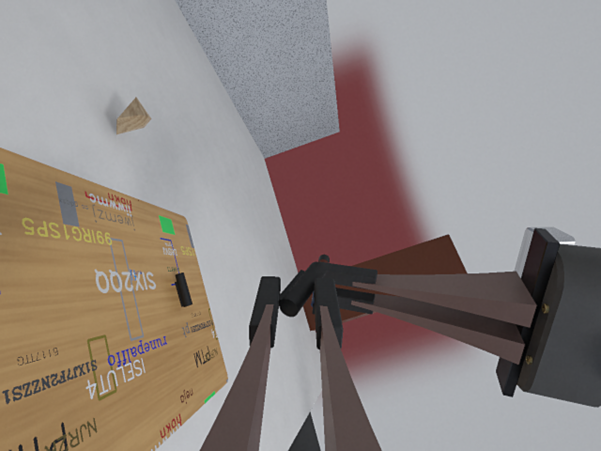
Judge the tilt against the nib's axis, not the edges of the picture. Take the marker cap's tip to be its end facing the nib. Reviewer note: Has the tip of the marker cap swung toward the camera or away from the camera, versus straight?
The tip has swung 5° toward the camera.

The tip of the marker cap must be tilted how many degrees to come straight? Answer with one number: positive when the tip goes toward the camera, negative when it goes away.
-5°

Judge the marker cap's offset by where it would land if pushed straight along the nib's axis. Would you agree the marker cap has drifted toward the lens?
Yes

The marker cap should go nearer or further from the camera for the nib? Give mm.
Further, 31 mm.

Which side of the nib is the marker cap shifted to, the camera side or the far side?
The camera side, 31 mm.

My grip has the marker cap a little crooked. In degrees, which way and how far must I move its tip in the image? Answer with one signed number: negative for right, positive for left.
15°

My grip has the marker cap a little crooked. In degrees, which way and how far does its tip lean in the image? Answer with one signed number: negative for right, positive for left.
-15°

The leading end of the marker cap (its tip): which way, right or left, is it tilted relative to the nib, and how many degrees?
Right, 15°
